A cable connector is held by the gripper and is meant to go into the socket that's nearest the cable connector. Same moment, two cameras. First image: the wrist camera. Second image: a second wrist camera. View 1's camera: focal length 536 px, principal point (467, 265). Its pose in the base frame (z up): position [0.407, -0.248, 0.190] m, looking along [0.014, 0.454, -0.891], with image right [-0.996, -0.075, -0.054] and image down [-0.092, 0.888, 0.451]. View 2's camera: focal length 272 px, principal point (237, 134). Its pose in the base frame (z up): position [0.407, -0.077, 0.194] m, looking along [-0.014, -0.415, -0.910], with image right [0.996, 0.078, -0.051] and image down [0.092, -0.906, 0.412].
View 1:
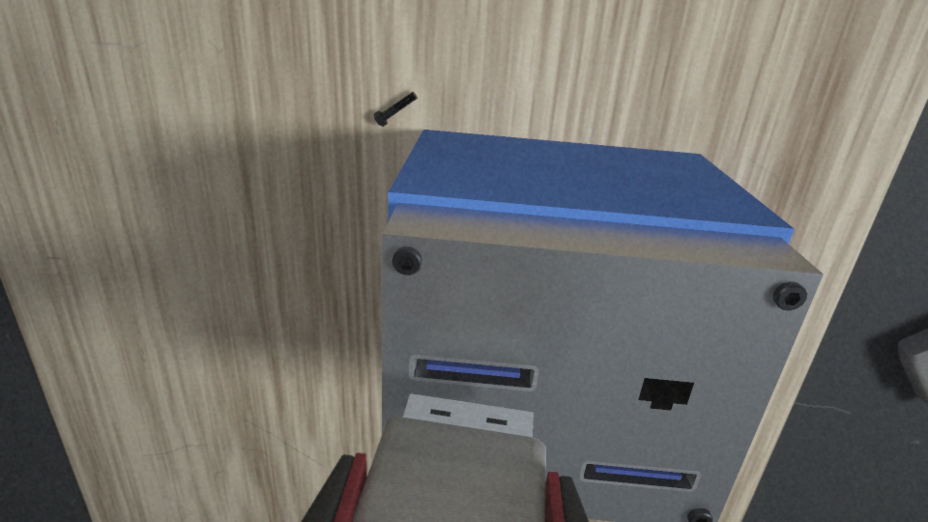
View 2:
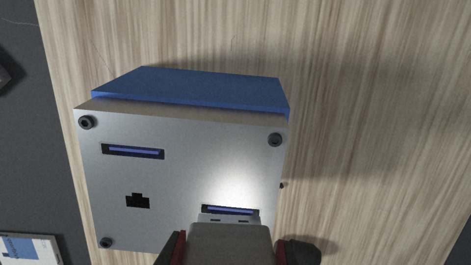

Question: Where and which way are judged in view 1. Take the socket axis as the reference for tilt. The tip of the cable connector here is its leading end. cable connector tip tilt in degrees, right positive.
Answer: 5
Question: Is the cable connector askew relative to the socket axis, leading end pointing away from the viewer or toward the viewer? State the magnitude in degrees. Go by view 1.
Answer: Toward, 5°
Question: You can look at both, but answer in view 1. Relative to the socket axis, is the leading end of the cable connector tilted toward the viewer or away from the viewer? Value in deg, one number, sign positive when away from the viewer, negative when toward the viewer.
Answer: -5
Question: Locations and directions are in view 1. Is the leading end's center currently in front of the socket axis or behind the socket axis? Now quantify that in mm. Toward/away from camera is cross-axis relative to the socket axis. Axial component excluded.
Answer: Behind, 3.2 mm
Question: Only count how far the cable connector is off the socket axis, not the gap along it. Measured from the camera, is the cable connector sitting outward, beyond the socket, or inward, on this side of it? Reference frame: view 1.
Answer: Outward
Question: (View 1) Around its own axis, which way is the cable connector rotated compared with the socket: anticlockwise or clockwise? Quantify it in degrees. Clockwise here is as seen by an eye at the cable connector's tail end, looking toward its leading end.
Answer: 0°
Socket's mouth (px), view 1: (473, 373)
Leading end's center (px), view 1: (470, 409)
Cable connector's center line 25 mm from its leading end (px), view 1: (452, 508)
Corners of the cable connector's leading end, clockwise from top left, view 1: (409, 392), (533, 411), (530, 426), (409, 408)
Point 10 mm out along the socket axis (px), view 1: (471, 401)
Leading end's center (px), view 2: (229, 218)
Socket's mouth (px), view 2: (230, 211)
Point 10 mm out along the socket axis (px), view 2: (228, 225)
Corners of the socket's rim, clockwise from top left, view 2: (201, 203), (259, 209), (258, 218), (201, 212)
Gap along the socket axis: 9.2 mm
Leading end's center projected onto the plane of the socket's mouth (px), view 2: (230, 205)
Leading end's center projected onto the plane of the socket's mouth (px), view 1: (472, 383)
